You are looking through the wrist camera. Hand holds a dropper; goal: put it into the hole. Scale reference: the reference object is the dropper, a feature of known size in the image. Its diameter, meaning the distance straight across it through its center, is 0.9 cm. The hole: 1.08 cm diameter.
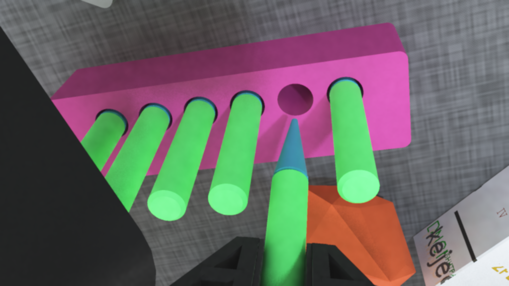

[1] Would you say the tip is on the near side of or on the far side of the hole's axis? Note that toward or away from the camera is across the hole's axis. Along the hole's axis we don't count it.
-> far side

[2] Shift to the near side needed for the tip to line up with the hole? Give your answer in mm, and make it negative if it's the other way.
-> +1.3

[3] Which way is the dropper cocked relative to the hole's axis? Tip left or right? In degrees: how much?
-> 1 degree right

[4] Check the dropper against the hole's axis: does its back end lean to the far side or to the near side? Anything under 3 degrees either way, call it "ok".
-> far side

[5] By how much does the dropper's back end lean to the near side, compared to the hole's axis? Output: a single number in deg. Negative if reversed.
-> -11

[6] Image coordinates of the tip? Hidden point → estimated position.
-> (294, 120)

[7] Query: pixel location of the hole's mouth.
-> (295, 99)

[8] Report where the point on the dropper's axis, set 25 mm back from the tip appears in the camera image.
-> (289, 185)

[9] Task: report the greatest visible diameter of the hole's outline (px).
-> 36

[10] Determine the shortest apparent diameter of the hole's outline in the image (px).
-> 32

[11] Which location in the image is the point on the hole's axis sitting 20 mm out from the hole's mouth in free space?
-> (294, 134)

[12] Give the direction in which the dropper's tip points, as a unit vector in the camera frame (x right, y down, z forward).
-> [0.11, -0.67, 0.73]

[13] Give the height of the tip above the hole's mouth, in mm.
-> 10.5

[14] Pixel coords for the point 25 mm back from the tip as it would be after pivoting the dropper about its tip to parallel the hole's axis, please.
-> (292, 171)

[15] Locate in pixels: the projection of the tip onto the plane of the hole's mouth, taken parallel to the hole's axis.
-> (295, 103)
